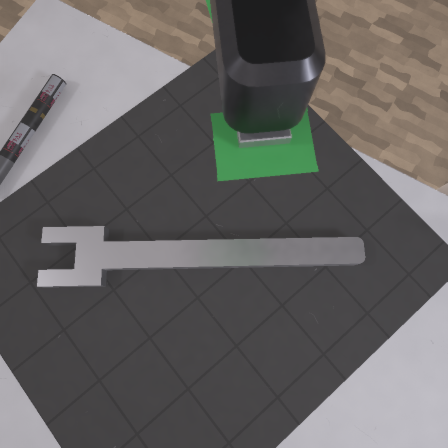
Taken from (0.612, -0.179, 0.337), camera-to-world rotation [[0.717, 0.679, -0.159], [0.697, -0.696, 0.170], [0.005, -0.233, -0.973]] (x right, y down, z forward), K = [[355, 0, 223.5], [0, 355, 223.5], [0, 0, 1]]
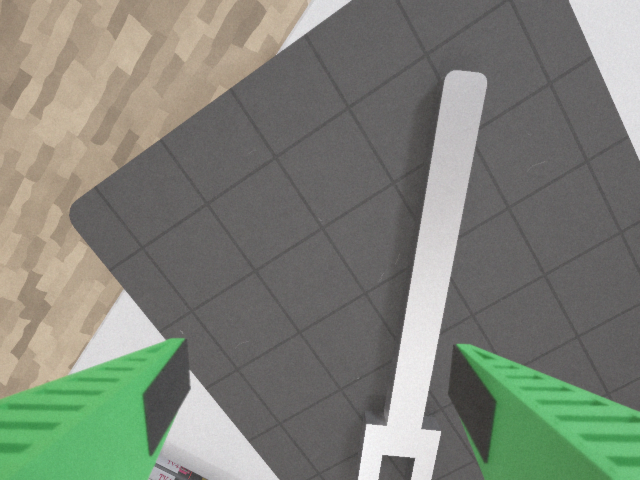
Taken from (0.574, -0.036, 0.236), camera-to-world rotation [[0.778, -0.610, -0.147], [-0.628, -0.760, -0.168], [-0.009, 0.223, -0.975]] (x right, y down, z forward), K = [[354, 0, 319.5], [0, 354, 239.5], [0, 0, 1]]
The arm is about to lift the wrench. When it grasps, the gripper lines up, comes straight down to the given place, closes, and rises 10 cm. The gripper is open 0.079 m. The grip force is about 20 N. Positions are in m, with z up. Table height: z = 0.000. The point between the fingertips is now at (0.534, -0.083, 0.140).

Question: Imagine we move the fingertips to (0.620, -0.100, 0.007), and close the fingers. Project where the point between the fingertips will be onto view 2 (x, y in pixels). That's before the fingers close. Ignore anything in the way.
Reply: (443, 192)

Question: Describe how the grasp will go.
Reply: It swings in the fingers, since they grip too far from its center of mass.
